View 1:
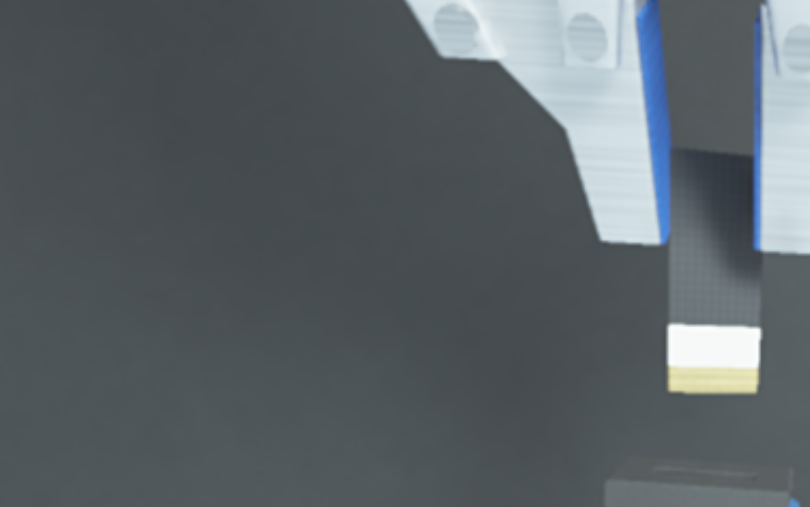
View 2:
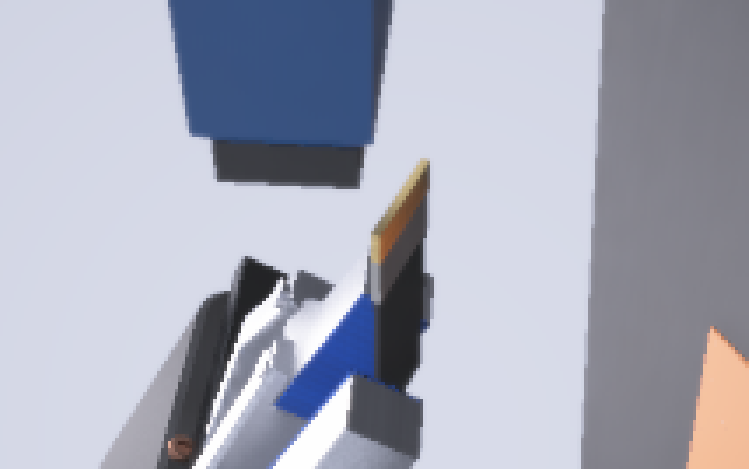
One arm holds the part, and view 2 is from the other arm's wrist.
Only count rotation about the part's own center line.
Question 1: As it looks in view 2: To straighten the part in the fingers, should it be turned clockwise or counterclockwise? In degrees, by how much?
counterclockwise, 19.0°

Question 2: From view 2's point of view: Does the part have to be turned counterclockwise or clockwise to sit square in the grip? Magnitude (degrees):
counterclockwise, 19.0°

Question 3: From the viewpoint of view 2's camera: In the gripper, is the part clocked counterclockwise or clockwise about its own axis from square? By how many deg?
clockwise, 19.0°
